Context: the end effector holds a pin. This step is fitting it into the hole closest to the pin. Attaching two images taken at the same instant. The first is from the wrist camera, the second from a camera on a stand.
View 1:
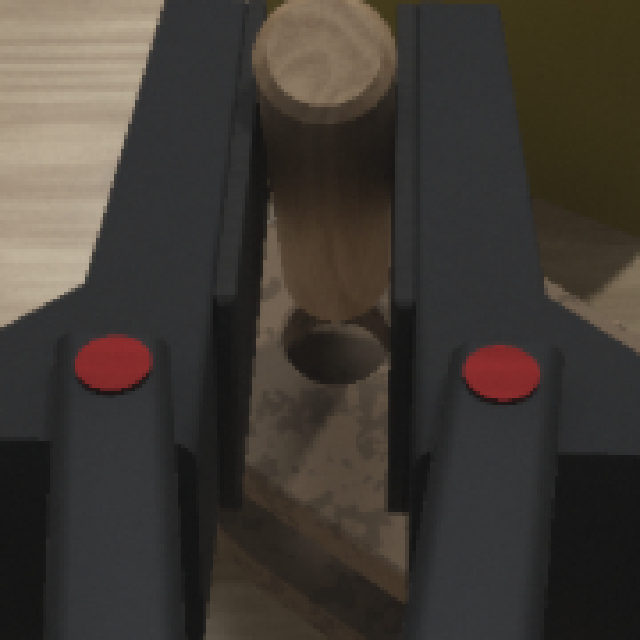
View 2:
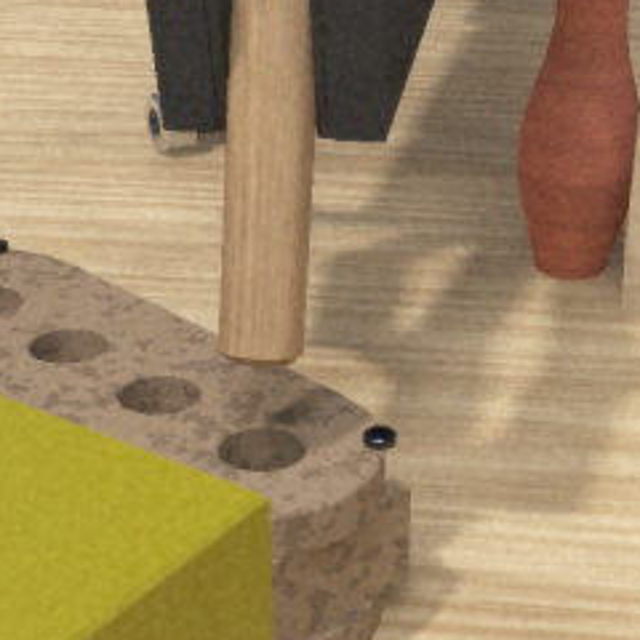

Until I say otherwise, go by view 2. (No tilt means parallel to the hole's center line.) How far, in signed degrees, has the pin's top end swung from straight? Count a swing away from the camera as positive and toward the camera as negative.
+16.8°
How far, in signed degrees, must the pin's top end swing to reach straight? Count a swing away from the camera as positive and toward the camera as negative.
-16.8°
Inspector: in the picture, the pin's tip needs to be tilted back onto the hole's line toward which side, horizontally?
Right
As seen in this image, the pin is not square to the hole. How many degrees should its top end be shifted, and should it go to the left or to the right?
4.0 degrees, to the left
